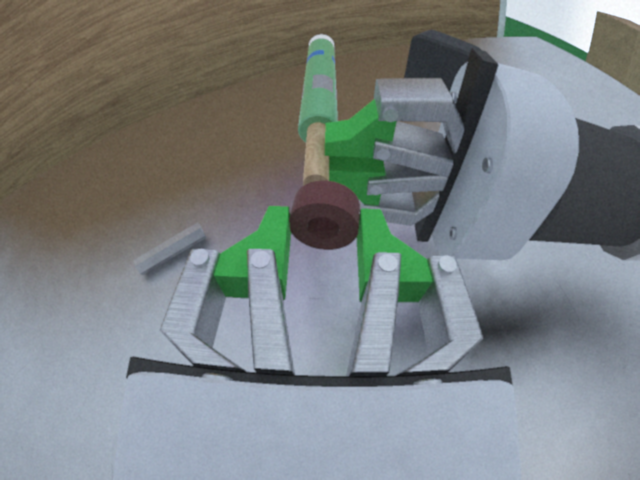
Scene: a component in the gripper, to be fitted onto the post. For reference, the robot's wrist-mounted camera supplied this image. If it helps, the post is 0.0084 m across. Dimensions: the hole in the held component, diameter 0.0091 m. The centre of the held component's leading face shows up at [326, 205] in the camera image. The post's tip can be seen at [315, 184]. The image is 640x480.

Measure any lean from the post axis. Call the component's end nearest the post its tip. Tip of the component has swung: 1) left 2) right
2
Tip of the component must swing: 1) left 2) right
1
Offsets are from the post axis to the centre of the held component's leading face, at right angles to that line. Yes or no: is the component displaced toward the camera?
Yes
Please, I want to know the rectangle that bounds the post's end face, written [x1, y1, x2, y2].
[303, 174, 328, 193]
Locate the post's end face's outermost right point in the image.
[328, 184]
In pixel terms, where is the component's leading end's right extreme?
[359, 208]
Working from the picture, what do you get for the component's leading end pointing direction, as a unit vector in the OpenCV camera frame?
[0.14, -0.78, 0.61]
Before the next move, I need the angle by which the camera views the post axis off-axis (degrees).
44.0
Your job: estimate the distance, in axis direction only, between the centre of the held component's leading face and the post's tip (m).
0.0118
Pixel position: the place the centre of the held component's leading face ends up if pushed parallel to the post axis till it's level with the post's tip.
[327, 177]
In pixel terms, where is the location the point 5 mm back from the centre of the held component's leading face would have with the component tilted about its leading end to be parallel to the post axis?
[326, 218]
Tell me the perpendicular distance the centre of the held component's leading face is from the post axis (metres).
0.0046
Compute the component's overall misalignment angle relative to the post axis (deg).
6.4
